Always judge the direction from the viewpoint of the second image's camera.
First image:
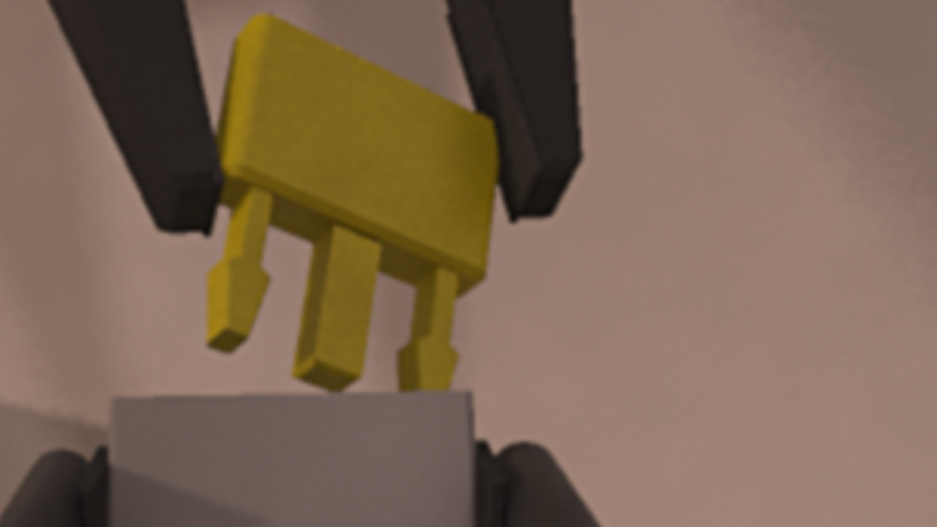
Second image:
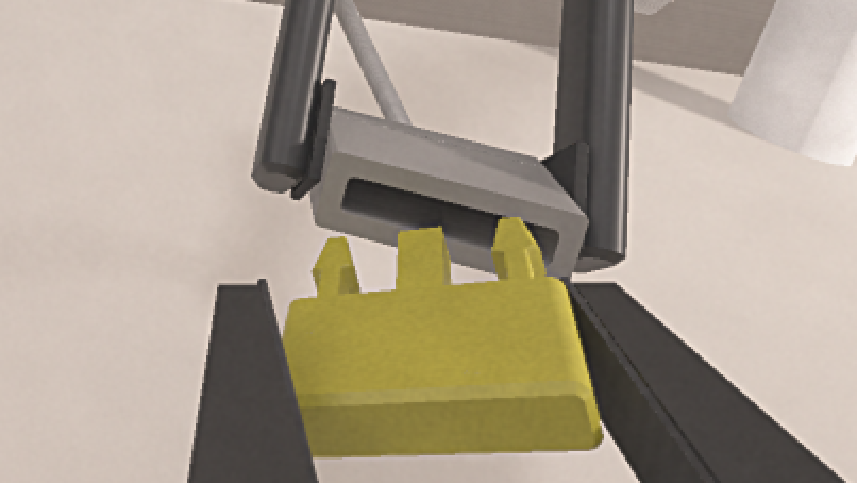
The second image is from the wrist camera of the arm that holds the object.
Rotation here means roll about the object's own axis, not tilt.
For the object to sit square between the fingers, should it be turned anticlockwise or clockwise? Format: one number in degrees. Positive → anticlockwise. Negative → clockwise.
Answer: -16

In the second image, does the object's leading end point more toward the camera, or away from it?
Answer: away
